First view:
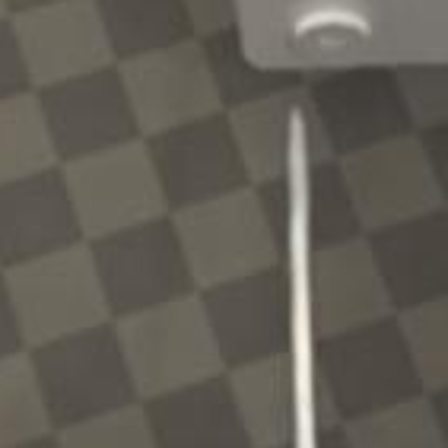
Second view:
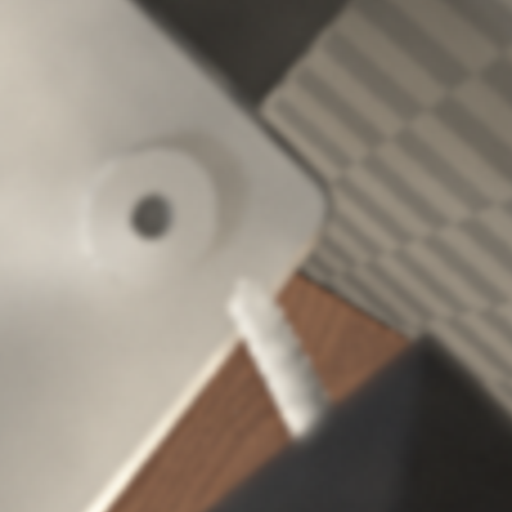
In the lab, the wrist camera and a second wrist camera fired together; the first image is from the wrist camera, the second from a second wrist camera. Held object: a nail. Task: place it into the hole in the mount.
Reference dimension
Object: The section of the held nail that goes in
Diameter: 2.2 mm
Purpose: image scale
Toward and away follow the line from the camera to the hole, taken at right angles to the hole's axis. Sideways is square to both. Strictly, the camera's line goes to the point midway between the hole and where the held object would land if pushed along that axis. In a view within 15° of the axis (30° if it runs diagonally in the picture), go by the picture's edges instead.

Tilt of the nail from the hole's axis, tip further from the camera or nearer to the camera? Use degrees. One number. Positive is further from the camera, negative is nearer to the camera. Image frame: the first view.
11
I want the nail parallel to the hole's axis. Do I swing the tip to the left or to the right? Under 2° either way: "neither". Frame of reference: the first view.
neither
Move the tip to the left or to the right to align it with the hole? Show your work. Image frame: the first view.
Tip at (294, 108), hole at (331, 41)
Gap along the axis ≈ 8.0 mm
Pushed straight in, it lands at (292, 42)
Its miss has a component of 39.0 px to the left
Scale that way ≈ 9.01 px/mm
Offset = 39.0 / 9.01 = 4.3 mm
Answer: Right
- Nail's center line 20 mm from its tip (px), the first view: (300, 263)
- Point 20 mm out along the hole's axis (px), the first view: (338, 209)
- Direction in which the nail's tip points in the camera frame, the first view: [-0.05, -0.90, 0.43]
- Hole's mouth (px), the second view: (152, 217)
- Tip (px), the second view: (241, 284)
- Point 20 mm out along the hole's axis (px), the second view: (257, 264)
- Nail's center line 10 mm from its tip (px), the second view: (272, 342)
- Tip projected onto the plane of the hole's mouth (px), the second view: (200, 264)
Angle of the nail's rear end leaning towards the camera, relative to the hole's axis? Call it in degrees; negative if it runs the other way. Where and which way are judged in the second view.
4
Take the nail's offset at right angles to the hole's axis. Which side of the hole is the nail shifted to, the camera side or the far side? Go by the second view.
The far side, 4.2 mm.
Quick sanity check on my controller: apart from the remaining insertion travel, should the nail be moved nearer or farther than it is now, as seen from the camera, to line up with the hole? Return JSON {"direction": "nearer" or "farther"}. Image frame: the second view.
{"direction": "nearer"}
